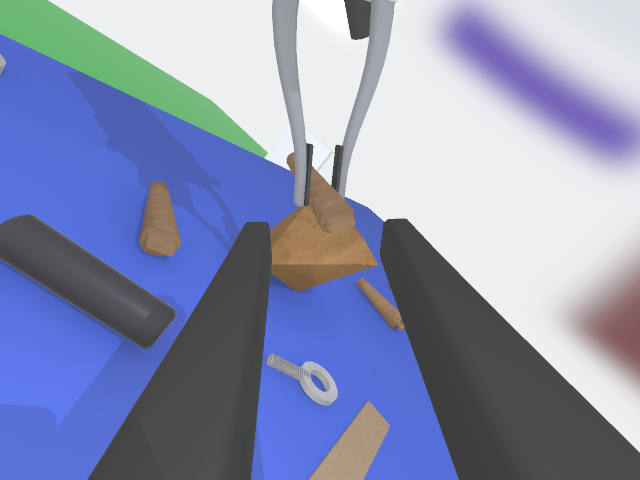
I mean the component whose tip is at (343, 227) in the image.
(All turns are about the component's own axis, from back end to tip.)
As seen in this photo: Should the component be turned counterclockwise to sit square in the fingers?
No
